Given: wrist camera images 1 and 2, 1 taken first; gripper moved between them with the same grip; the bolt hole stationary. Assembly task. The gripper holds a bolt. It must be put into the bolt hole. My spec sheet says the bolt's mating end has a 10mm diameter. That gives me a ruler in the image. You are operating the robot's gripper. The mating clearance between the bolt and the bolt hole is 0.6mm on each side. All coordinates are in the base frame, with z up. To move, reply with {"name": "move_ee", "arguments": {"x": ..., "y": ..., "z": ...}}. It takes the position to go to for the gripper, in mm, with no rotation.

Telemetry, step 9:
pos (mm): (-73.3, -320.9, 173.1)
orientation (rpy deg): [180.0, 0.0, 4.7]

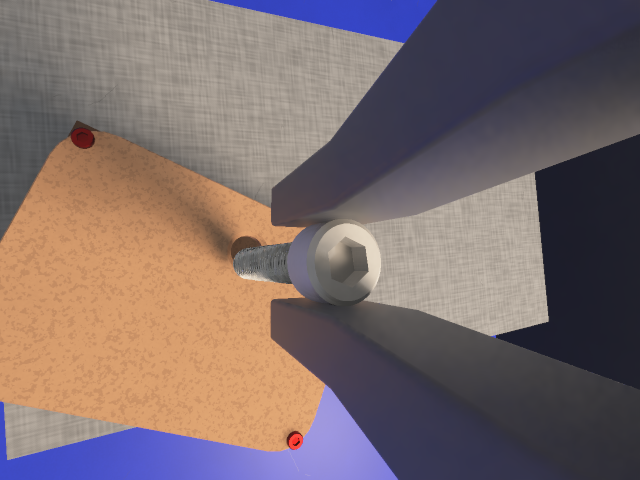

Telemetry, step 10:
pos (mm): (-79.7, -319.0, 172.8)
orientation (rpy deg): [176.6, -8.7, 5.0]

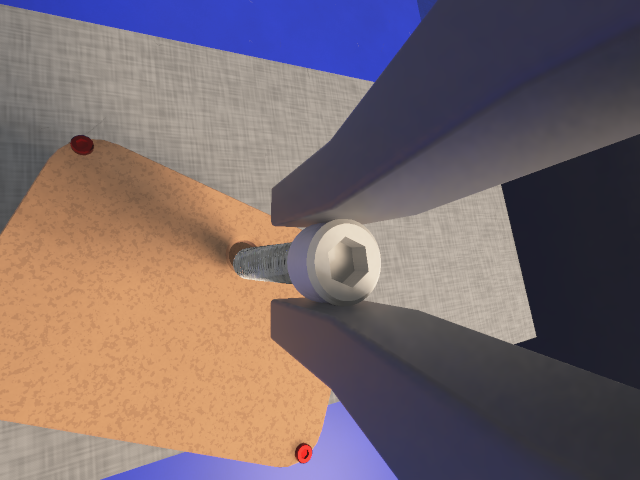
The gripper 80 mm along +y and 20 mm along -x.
{"name": "move_ee", "arguments": {"x": -99.7, "y": -239.0, "z": 172.8}}
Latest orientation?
[176.6, -8.7, 5.0]
